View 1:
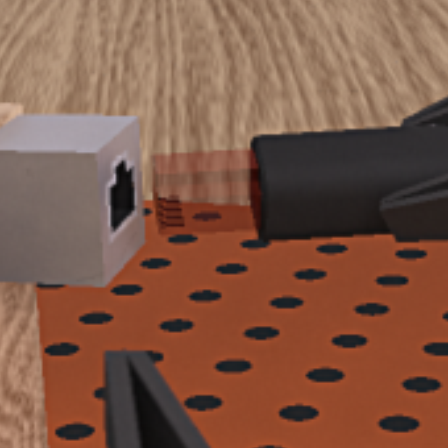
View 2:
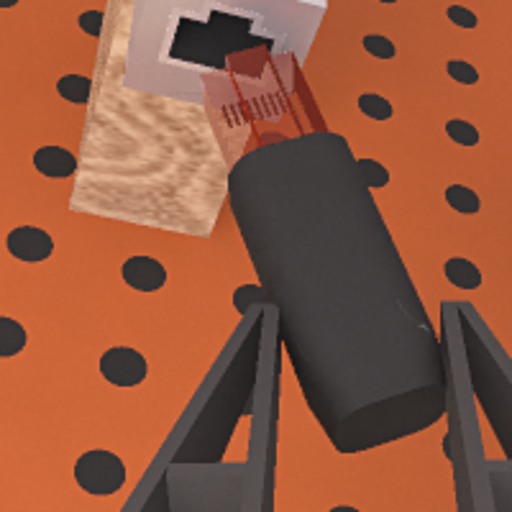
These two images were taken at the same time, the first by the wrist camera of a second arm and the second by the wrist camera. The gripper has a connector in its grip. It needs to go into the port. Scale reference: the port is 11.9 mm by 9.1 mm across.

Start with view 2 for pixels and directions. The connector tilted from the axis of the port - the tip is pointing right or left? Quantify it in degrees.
Left, 20.7 degrees
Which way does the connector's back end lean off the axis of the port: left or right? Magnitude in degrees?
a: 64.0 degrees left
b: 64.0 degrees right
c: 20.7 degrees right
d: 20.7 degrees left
c
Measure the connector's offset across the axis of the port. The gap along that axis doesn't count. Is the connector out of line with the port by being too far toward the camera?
No
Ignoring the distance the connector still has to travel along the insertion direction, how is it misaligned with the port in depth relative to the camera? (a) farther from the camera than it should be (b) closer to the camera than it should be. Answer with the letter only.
a
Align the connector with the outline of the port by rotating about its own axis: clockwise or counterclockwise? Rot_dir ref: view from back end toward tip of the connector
Clockwise
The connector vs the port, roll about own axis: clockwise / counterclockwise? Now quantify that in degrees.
Counterclockwise, 19.3 degrees
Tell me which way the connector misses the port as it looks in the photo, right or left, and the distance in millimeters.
Right, 3.4 millimeters
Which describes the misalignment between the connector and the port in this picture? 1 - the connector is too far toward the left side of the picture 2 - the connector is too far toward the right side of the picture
2
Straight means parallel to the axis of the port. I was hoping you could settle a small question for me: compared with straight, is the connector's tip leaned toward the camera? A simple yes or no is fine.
Yes
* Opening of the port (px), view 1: (122, 199)
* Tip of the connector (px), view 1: (155, 194)
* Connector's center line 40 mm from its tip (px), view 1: (423, 178)
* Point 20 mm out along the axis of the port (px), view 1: (254, 203)
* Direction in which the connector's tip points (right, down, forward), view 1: [-1.00, 0.06, 0.01]
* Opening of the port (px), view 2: (221, 48)
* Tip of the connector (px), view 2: (247, 78)
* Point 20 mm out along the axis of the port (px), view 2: (211, 164)
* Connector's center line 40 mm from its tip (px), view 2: (363, 352)
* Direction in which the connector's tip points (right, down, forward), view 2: [-0.35, -0.79, 0.51]
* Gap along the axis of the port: 4.0 mm
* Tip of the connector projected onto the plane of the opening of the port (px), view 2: (248, 56)
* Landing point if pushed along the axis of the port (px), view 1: (129, 194)
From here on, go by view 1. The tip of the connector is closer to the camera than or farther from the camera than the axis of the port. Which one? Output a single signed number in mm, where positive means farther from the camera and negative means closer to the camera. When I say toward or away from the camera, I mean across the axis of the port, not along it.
3.5
